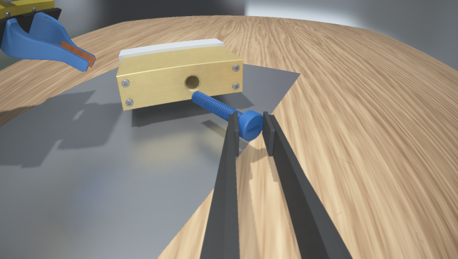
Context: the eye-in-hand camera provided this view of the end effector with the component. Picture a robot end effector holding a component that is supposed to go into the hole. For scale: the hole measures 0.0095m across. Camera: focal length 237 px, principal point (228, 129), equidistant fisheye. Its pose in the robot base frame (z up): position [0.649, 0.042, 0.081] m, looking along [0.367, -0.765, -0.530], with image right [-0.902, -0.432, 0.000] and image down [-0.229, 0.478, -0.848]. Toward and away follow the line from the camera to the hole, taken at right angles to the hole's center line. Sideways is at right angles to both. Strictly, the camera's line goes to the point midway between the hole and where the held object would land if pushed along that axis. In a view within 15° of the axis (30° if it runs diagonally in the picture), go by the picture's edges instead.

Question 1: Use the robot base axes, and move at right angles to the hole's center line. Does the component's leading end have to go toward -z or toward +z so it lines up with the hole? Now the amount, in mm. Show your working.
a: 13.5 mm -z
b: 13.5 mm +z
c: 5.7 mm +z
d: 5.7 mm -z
Move to the right ≈ 2.6 mm, along [-0.64, -0.65, 0.41]
Move further from the camera ≈ -5.1 mm, along [-0.29, -0.29, -0.91]
z: 2.6 × 0.41 + -5.1 × -0.91 = 5.7 mm
Answer: c
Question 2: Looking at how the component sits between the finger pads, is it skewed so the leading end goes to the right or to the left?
left
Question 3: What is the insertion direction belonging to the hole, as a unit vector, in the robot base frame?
[0.71, -0.70, 0.00]
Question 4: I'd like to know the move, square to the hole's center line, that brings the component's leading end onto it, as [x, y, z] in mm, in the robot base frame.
[-0.2, -0.2, 5.7]
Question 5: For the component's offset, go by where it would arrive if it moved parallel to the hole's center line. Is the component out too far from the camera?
Yes
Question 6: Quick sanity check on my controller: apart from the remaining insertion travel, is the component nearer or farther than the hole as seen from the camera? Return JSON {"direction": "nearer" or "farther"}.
{"direction": "farther"}
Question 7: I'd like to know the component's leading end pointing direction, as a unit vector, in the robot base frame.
[0.92, -0.39, 0.00]
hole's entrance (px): (192, 83)
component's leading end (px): (196, 96)
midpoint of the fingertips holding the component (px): (249, 122)
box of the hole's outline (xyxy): [185, 76, 199, 89]
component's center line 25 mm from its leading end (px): (221, 109)
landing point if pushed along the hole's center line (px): (193, 90)
